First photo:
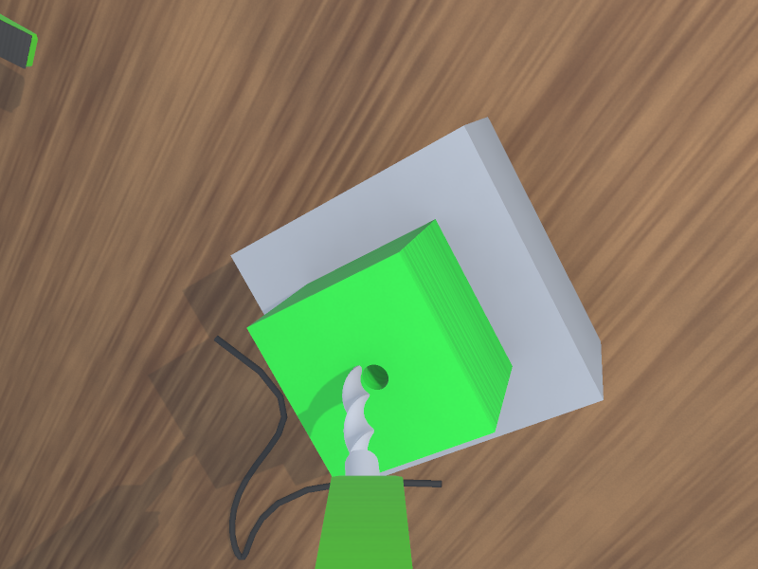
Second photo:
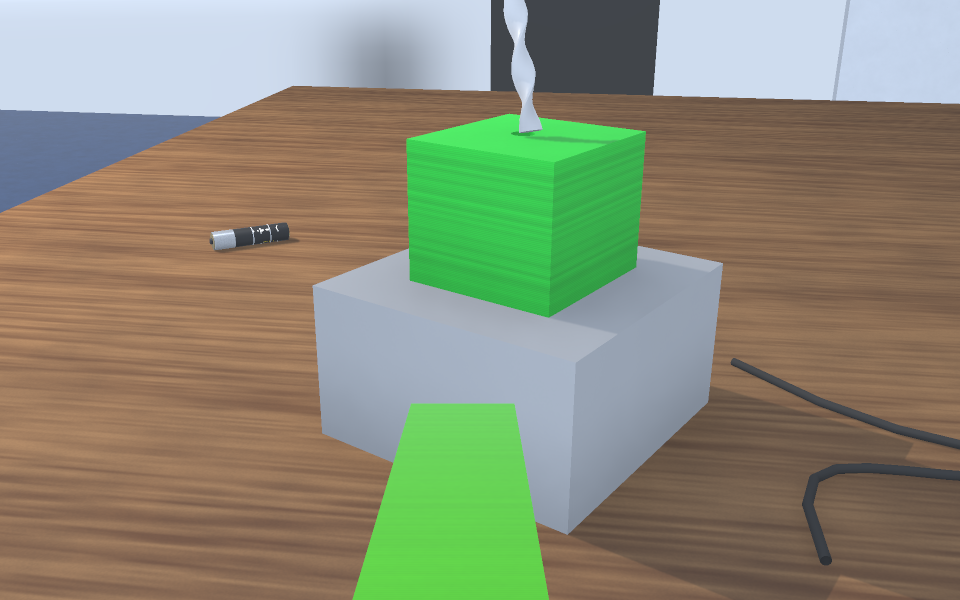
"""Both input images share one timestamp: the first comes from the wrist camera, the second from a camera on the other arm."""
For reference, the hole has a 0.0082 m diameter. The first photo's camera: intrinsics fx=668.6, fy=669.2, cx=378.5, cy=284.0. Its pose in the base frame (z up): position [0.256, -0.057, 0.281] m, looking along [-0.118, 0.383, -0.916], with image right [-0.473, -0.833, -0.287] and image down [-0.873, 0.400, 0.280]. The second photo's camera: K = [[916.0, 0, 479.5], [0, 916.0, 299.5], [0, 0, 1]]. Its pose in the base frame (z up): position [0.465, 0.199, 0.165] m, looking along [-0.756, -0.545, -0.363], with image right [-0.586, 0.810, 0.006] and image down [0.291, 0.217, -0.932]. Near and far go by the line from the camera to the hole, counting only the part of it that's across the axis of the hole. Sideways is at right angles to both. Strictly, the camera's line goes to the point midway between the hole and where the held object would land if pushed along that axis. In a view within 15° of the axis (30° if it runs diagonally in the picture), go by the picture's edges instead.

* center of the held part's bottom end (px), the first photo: (354, 376)
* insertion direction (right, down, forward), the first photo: [0.29, -0.28, 0.92]
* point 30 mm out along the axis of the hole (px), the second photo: (525, 40)
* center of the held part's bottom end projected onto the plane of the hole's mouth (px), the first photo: (356, 373)
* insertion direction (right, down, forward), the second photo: [-0.01, 0.93, 0.36]
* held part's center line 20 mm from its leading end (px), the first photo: (357, 408)
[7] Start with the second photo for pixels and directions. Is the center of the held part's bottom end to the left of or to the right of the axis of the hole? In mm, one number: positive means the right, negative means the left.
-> 2.5
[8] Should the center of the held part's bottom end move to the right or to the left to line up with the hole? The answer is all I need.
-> left
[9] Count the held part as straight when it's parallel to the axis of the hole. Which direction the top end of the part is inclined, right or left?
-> It is inclined to the left.
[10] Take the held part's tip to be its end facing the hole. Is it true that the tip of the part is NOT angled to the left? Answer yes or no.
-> yes
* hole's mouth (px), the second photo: (523, 133)
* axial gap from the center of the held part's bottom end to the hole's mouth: 1.9 mm
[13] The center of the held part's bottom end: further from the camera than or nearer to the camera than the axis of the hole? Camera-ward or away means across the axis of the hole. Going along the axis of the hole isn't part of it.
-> nearer
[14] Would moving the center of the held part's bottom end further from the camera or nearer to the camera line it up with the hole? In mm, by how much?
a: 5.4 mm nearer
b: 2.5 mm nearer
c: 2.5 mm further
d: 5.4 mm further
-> d
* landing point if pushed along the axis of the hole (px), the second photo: (530, 136)
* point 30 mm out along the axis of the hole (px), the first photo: (341, 424)
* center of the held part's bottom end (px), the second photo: (530, 131)
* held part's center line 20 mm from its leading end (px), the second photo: (523, 70)
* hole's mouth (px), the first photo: (375, 377)
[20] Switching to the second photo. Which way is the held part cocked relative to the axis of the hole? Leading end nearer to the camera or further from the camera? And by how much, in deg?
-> 18.9 degrees nearer
